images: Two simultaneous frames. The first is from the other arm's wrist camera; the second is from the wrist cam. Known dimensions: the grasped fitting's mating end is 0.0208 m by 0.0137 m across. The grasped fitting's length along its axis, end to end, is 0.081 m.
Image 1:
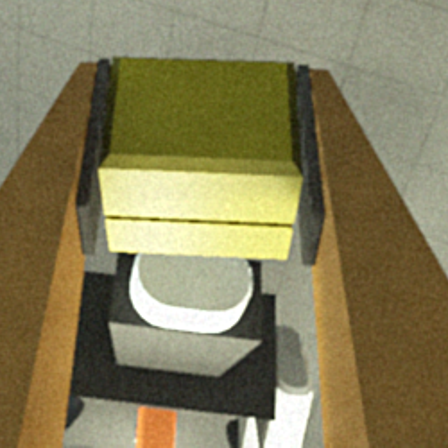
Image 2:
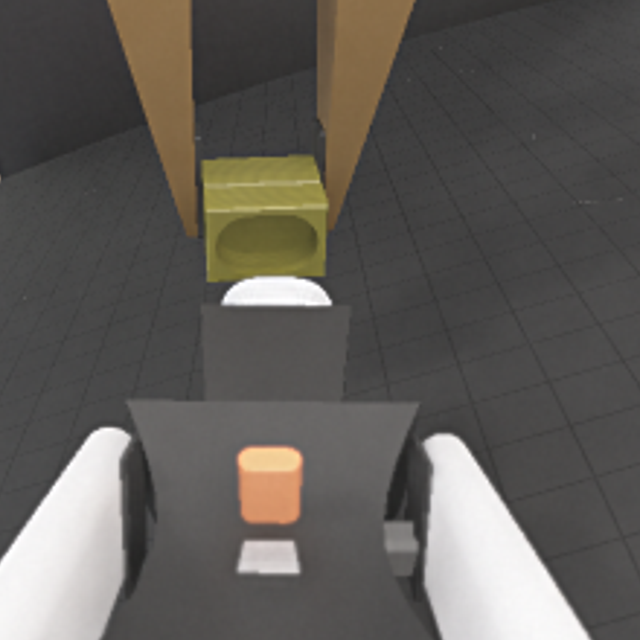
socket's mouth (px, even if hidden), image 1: [199, 199]
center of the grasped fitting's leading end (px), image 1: [194, 272]
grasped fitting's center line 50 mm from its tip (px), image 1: [163, 359]
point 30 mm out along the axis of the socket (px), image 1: [196, 284]
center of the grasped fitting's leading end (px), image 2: [276, 304]
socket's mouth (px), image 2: [267, 245]
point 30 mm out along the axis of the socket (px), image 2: [283, 333]
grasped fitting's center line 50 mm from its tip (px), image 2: [271, 517]
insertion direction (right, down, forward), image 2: [-0.12, -0.69, 0.71]
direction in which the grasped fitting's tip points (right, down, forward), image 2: [0.01, -0.73, 0.68]
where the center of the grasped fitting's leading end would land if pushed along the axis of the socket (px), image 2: [264, 240]
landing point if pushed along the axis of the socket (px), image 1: [195, 206]
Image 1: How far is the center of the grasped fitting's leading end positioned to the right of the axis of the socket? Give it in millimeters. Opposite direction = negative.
-0.5
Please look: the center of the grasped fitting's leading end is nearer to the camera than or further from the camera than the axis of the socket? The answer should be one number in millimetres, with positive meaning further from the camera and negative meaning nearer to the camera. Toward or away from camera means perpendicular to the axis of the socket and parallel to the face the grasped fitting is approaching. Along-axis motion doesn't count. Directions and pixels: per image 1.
-1.3
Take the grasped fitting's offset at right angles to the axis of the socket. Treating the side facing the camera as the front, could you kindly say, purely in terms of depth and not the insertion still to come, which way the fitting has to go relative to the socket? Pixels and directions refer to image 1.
Toward the back
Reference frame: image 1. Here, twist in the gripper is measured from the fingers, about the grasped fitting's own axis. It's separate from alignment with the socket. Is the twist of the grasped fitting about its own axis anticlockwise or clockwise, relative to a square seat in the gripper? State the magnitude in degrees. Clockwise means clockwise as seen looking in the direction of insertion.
anticlockwise, 1°
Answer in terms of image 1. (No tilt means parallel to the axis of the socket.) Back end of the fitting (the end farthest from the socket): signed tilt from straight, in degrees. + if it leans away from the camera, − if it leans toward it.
3°
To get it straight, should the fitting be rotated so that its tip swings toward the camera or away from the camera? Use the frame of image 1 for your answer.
Away from the camera
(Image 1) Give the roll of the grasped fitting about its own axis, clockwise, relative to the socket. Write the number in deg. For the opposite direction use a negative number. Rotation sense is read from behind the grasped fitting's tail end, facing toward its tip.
-1
